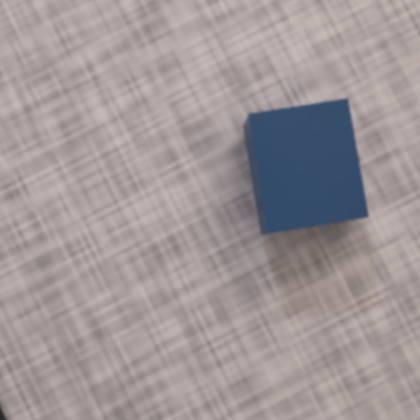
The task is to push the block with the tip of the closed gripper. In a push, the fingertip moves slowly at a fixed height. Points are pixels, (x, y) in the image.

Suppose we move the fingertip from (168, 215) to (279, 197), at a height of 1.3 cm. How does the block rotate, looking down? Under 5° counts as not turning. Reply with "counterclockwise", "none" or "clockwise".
counterclockwise

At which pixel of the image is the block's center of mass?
(302, 169)

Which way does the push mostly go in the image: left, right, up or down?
right
